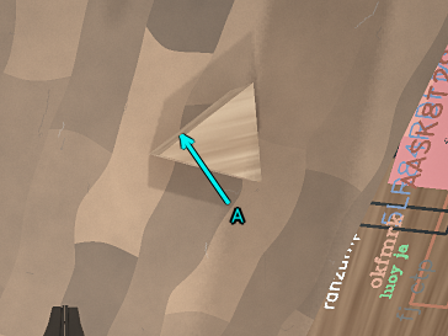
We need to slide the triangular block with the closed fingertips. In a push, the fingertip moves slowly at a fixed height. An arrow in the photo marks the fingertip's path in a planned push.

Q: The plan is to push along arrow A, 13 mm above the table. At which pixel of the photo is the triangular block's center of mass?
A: [214, 141]

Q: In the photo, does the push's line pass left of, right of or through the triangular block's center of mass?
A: Left of it

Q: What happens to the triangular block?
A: It slides, and turns clockwise by about 25° (seen from above).
